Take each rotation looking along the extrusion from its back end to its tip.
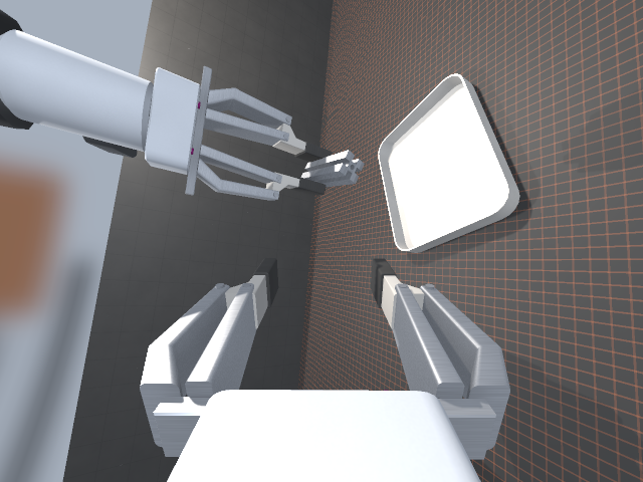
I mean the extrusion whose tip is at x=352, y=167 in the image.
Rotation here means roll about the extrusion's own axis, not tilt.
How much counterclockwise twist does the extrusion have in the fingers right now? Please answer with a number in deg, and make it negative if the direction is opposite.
17
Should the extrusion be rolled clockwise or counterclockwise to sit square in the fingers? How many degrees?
clockwise, 17 deg
